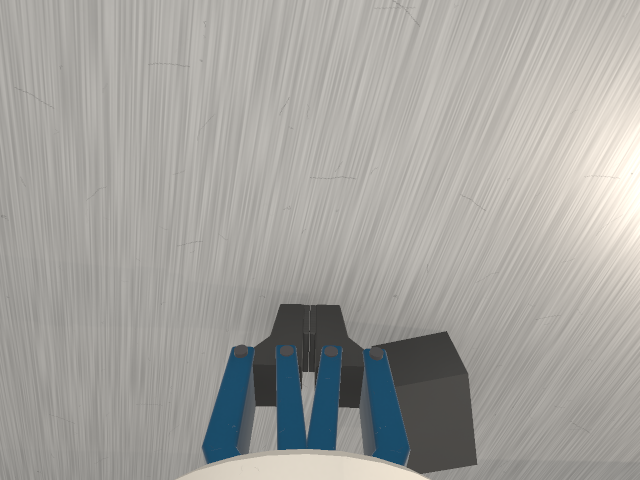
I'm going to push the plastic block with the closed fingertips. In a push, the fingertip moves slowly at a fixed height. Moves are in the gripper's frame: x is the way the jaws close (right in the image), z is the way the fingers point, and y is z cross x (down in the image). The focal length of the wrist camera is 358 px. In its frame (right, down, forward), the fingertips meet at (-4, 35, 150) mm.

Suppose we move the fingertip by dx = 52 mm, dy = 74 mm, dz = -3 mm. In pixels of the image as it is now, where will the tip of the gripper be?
(409, 442)

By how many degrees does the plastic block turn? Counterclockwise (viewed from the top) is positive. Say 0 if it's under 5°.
9

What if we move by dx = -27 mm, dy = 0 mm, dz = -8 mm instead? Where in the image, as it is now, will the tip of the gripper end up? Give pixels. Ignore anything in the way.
(241, 335)

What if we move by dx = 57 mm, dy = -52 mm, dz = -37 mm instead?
(527, 269)

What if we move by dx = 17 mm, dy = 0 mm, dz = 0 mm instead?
(350, 325)

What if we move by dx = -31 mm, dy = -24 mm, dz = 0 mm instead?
(230, 272)
